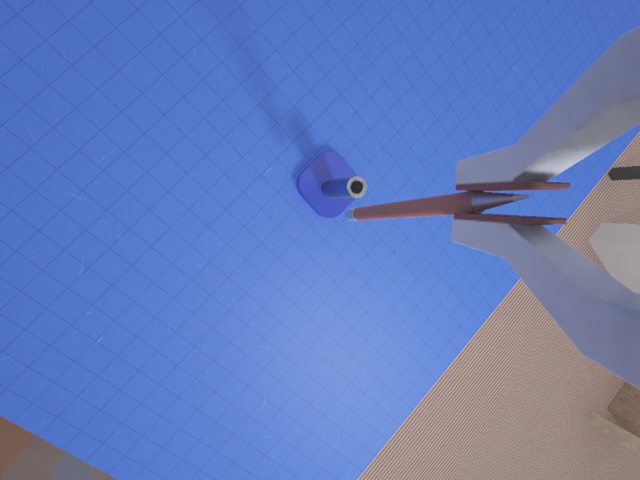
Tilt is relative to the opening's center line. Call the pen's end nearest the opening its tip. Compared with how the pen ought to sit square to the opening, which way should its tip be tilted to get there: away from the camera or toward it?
Away from the camera
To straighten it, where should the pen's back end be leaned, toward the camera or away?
It should be leaned toward the camera.
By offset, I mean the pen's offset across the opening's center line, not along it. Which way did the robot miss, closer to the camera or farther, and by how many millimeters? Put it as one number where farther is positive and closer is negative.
-6.1 mm
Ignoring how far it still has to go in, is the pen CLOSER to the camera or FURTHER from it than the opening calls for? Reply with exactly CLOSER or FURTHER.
CLOSER
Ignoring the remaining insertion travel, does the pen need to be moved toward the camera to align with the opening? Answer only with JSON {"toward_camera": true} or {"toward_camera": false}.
{"toward_camera": false}
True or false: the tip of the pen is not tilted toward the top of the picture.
True
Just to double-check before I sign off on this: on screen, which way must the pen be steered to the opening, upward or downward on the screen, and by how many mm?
Upward, 16.3 mm
